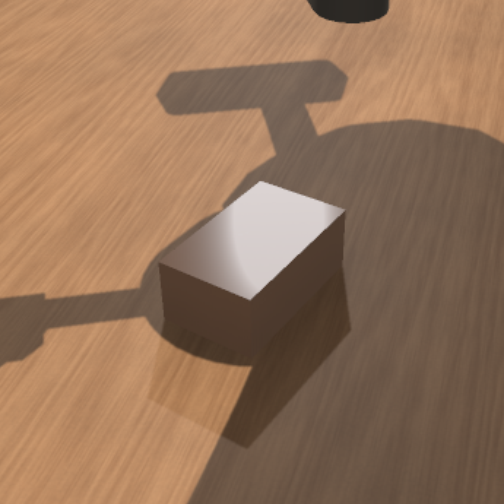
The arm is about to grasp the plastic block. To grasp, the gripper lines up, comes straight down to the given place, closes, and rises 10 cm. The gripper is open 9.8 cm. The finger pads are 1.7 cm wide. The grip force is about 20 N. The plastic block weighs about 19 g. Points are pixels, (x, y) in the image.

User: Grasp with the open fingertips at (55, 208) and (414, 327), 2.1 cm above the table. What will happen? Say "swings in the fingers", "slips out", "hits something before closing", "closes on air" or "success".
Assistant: closes on air
